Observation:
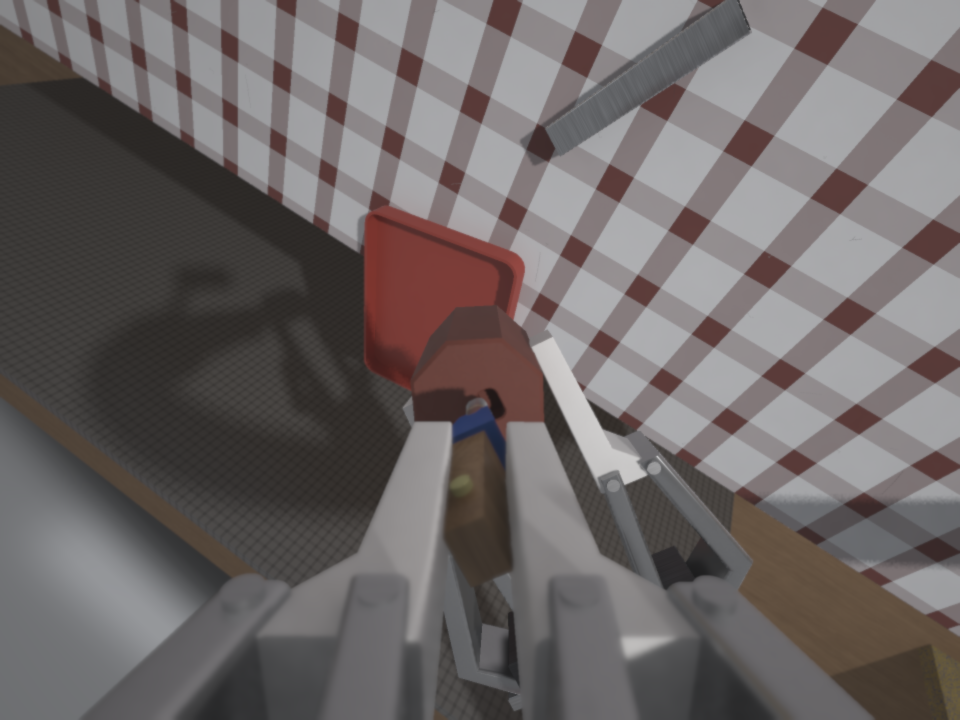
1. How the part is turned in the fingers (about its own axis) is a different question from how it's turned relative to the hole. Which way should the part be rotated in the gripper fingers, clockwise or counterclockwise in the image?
Clockwise

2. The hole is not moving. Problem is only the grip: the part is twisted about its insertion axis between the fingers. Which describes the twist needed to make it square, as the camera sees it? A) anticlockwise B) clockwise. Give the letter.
B

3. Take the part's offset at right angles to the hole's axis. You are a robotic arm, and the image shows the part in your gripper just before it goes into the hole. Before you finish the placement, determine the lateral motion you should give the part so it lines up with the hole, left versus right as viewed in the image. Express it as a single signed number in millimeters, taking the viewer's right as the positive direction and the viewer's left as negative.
+3 mm

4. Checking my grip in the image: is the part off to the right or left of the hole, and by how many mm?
Left, 3 mm

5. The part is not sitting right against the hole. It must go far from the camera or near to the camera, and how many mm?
Near to the camera, by 1 mm.
